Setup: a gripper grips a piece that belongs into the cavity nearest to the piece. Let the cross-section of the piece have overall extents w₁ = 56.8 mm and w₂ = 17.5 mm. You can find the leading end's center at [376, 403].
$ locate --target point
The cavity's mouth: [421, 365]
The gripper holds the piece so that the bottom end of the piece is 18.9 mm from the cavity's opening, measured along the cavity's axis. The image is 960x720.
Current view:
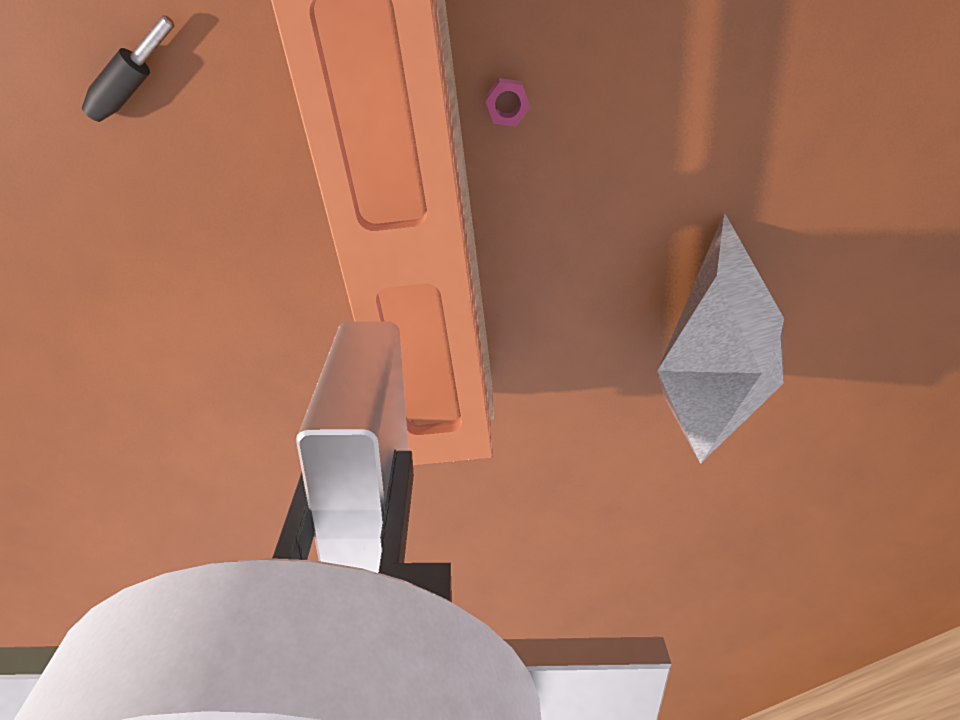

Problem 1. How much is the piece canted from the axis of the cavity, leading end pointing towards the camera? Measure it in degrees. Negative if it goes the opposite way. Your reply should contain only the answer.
-4
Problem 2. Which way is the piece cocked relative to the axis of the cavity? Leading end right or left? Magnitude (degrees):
Right, 1°
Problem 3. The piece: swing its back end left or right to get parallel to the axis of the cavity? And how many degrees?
Right, 1°
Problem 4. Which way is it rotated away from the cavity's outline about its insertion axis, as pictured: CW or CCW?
CW
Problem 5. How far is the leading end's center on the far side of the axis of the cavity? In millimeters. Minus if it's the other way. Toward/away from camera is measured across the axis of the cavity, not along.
+3.0
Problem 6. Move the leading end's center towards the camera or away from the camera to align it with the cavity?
Towards
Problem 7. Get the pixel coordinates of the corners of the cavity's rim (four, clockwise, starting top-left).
[373, 289], [438, 281], [463, 430], [407, 436]
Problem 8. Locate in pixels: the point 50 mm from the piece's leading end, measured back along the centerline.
[350, 523]
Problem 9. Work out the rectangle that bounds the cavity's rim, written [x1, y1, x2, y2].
[373, 281, 463, 436]
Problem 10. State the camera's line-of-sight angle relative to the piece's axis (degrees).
35°
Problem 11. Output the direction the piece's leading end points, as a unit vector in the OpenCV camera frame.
[-0.02, -0.51, 0.86]
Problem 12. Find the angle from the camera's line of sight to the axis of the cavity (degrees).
35°
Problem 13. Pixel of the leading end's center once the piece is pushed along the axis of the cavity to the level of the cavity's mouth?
[383, 367]
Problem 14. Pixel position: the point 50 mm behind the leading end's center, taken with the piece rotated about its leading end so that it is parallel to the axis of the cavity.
[353, 532]
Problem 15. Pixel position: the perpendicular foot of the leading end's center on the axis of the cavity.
[418, 400]
